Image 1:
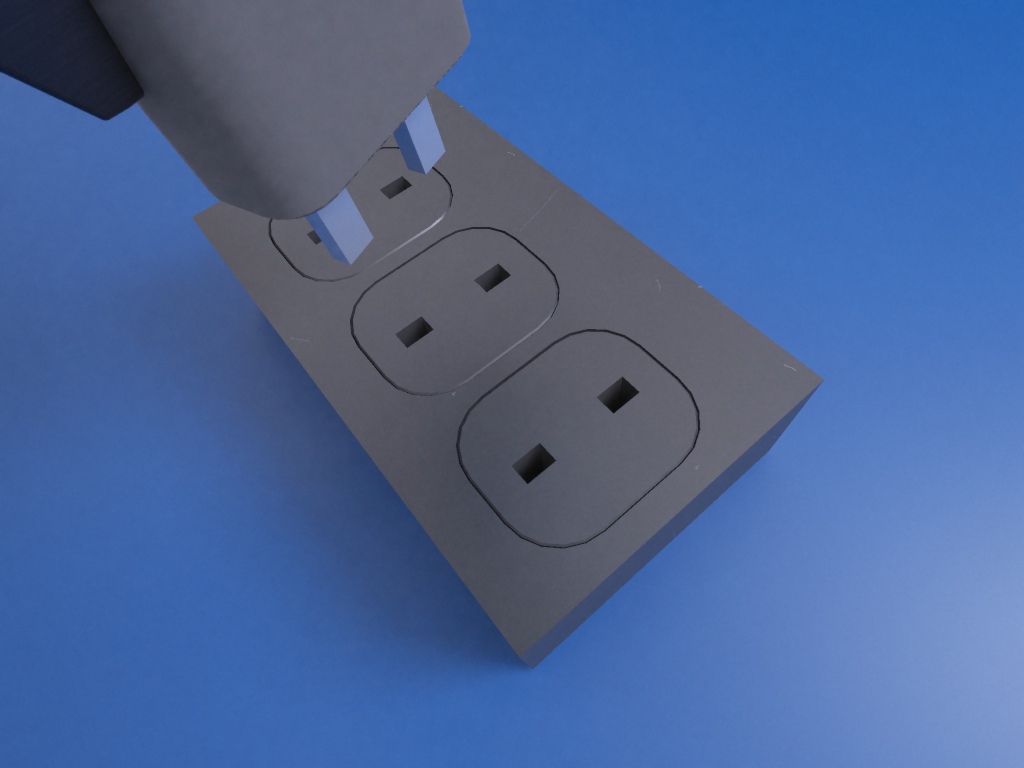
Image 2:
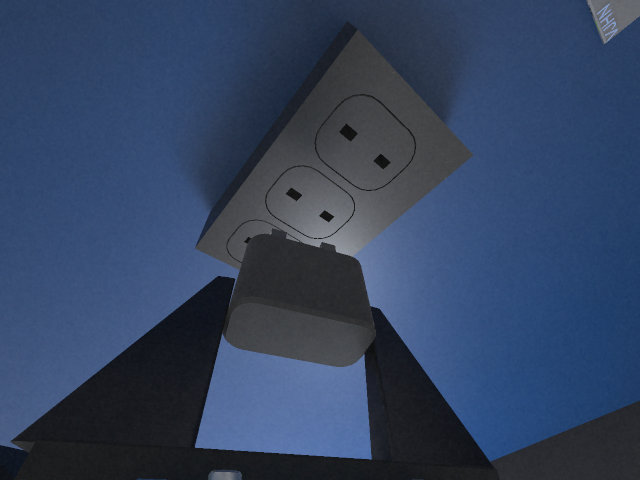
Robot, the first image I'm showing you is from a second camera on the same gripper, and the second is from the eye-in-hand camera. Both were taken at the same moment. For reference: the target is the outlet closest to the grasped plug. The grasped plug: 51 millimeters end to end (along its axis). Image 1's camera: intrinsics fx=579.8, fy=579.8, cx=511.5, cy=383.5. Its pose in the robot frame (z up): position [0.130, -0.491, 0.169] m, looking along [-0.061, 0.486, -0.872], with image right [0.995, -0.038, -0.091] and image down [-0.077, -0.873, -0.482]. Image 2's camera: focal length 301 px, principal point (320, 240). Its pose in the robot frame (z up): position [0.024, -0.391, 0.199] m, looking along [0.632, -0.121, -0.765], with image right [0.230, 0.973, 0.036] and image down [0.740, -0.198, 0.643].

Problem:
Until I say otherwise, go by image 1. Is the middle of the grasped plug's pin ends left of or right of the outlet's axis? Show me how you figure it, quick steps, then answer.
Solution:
Tip at (392, 204), outlet at (454, 304)
Gap along the axis ≈ 32.9 mm
Pushed straight in, it lands at (432, 315)
Its miss has a component of 24.2 px left
Scale that way ≈ 4.49 px/mm
Offset = 24.2 / 4.49 = 5.4 mm
So: Left

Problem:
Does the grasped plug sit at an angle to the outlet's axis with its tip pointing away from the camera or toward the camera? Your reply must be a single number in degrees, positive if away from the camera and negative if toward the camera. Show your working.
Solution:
Tip at (392, 204)
30 mm back along its center line: (307, 30)
If it were straight, that would be at (329, 28)
The difference has a component of 5.6 px away from the camera
At about 4.22 px/mm, that's 5.6 / 4.22 = 1.3 mm
Its rear end leans asin(1.3 / 30) = 2° that way, so its tip points toward the camera
So: -2

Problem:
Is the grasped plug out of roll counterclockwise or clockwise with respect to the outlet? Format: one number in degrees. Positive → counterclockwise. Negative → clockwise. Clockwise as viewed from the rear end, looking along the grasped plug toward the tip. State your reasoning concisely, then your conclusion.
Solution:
Across its tip, its midline runs from (343, 263) to (437, 151)
Matched to the outlet, that would run from (325, 251) to (456, 159)
So it's rolled about 20° counterclockwise
So: 20

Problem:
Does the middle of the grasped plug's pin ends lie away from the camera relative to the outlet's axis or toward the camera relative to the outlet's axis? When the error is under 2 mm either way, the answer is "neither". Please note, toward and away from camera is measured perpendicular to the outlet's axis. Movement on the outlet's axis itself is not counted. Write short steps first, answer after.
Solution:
Image 1: tip at (392, 204), outlet at (454, 304)
Image 2: tip at (303, 240), outlet at (310, 205)
Let g be the gap along the axis, d the offset away from image 1's camera, and s the offset to the right in image 1
s ≈ -5.4 mm
In image 1 it looks 19.3 mm out along the axis: 0.62 g + 0.78 d + 0.03 s = 19.3
In image 2 it looks 14.7 mm out along the axis: 0.55 g - 0.4 d + 0.73 s = 14.7
Solving: g = 33.0 mm, d = -1.3 mm
So: neither
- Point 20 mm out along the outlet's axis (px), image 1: (436, 242)
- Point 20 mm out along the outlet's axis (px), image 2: (311, 229)
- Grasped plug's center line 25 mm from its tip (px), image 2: (301, 278)
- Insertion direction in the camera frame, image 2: [-0.04, -0.64, 0.77]
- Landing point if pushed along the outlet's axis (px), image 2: (303, 199)
